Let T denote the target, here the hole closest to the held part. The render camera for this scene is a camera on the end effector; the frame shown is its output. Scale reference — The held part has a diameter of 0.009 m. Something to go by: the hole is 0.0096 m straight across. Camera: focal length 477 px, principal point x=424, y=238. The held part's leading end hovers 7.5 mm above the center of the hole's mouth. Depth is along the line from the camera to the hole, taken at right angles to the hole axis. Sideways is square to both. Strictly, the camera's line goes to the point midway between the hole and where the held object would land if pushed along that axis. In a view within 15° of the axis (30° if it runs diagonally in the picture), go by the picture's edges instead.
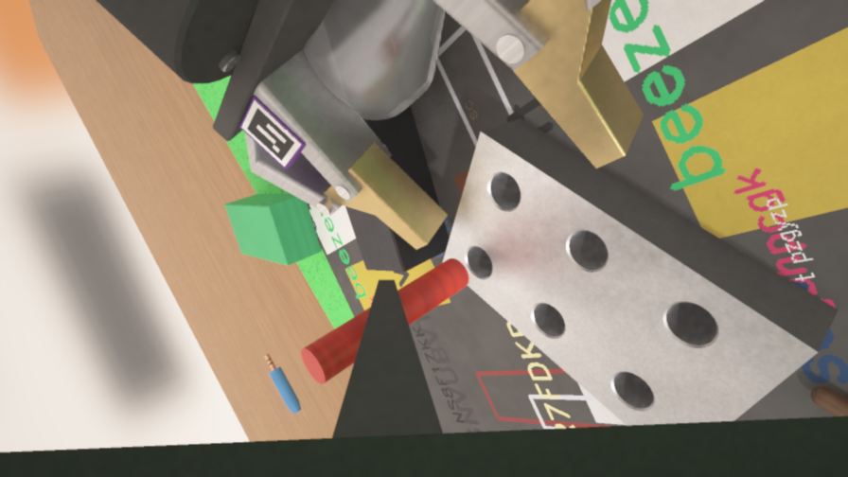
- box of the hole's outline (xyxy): [466, 247, 491, 278]
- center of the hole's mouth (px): x=478, y=262

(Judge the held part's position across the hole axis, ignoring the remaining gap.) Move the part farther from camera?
No

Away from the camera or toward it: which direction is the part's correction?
Toward the camera.
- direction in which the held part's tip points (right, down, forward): [0.70, -0.39, 0.60]
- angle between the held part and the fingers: 50 deg
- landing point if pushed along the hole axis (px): x=474, y=262
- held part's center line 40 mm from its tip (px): x=341, y=347
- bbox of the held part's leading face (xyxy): [445, 258, 469, 287]
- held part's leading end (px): x=456, y=272

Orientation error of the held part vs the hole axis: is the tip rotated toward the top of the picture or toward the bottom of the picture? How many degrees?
up, 3 deg

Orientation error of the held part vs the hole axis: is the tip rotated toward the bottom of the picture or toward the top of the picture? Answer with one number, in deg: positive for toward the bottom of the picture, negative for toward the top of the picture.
-3
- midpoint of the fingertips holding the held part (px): x=386, y=310
